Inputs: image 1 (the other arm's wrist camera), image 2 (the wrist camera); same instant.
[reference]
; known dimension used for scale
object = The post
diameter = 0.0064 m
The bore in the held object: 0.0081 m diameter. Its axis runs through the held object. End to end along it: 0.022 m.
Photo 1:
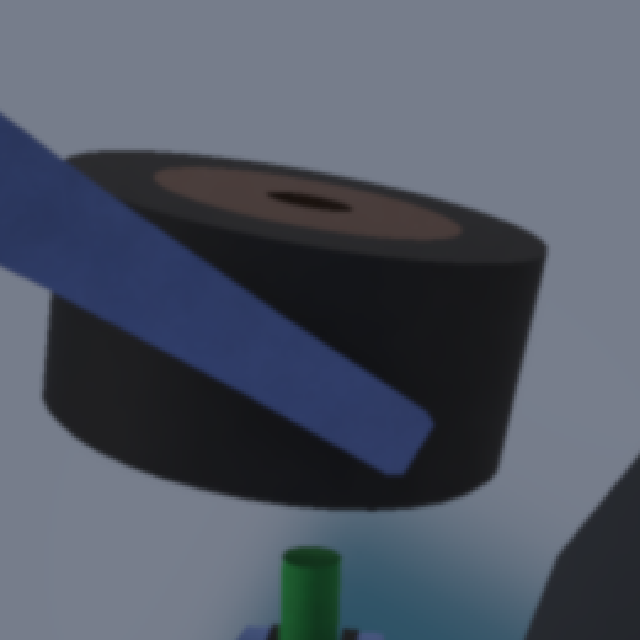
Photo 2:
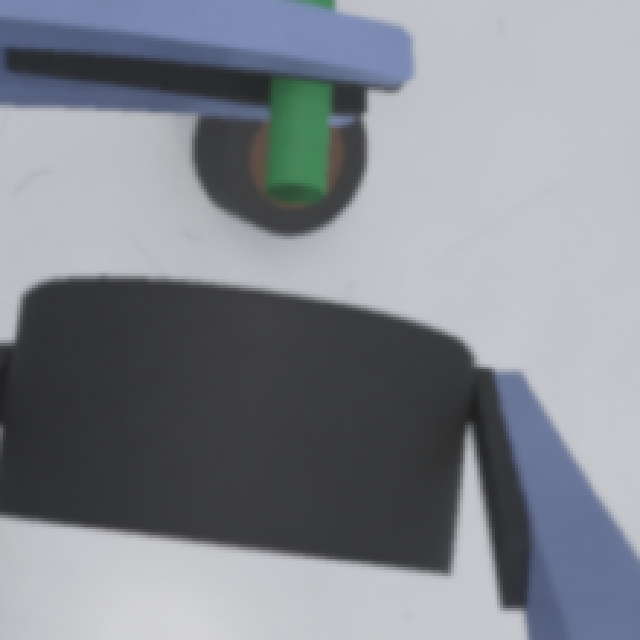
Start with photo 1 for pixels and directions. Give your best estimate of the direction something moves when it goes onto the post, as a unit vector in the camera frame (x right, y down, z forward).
[-0.04, 0.93, 0.37]
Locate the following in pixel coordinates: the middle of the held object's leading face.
[274, 425]
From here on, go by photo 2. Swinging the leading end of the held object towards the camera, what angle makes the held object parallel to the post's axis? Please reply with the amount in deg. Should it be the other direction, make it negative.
-6.5
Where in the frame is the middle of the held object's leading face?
[250, 323]
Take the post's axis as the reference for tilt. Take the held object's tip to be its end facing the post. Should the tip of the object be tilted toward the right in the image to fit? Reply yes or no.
no
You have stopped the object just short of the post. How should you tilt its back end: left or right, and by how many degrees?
Right, 4.1°
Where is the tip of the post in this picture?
[294, 194]
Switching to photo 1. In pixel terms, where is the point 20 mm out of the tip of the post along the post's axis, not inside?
[317, 372]
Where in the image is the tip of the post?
[311, 556]
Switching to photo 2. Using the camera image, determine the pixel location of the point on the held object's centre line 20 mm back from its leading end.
[222, 526]
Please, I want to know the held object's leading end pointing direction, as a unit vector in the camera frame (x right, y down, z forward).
[0.13, -0.98, 0.17]
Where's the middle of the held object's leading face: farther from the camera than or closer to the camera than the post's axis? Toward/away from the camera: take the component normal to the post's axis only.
closer
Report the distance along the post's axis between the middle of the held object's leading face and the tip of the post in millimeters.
15.8 mm
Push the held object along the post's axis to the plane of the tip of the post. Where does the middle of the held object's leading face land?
[260, 173]
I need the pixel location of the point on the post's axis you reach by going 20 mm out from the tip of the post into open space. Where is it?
[283, 379]
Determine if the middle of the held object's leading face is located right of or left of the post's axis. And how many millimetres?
left, 3.7 mm
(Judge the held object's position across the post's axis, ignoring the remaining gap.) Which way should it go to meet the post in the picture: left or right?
Right
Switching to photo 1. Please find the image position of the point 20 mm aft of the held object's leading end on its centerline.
[306, 221]
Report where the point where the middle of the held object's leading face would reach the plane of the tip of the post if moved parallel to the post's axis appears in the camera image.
[271, 574]
